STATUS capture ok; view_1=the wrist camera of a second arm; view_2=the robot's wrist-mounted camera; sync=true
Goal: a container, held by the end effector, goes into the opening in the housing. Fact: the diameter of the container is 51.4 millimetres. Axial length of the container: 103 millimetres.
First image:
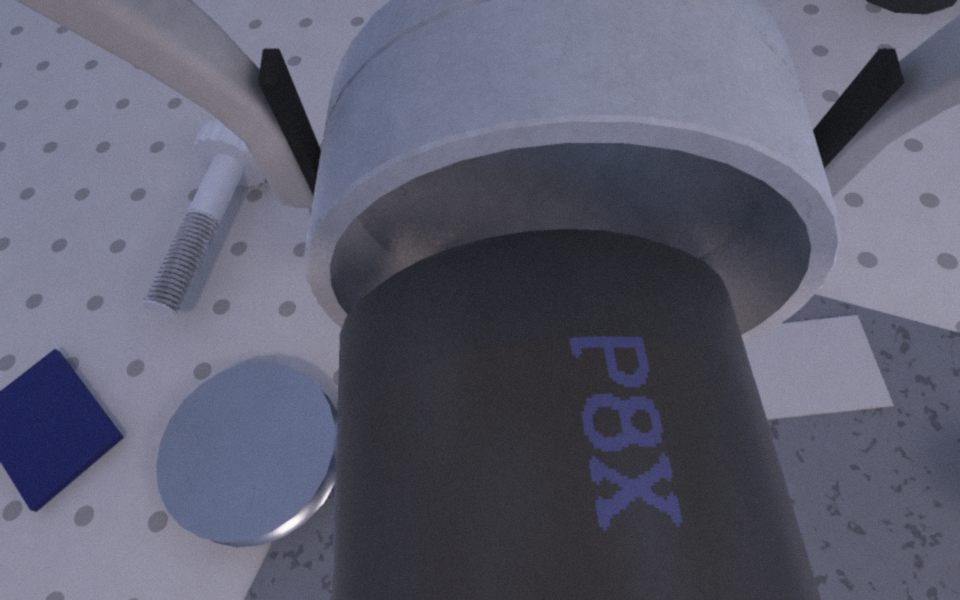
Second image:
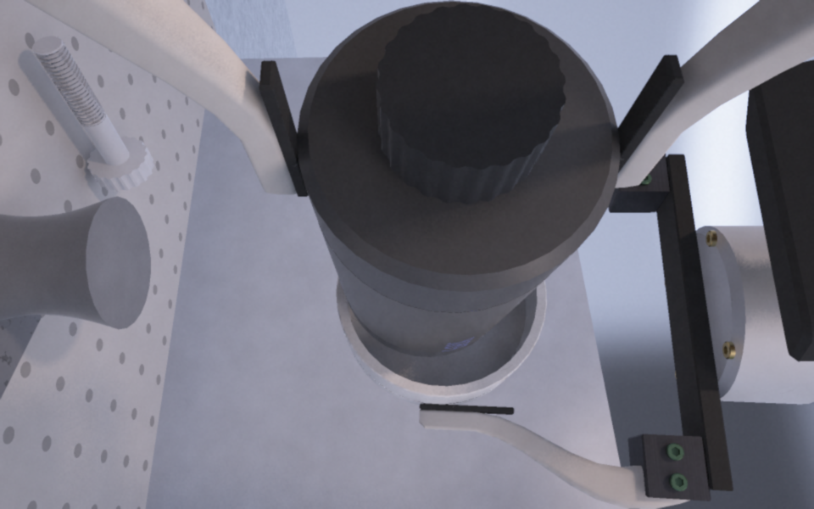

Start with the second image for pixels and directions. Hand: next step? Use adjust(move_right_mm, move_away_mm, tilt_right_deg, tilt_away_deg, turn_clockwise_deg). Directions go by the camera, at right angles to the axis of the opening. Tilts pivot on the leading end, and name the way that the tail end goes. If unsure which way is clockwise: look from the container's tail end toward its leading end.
adjust(5.5, -3.0, -2, 5, 0)
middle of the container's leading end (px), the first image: (531, 328)
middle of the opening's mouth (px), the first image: (561, 297)
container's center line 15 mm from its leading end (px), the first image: (544, 435)
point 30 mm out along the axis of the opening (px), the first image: (573, 536)
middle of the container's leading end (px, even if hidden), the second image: (426, 274)
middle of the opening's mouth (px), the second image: (441, 289)
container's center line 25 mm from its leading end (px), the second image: (431, 251)
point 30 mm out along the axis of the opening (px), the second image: (449, 253)
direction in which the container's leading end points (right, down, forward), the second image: [-0.03, 0.29, 0.96]
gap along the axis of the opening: 0.0023 m
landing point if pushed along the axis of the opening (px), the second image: (426, 277)
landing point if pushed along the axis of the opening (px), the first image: (530, 314)
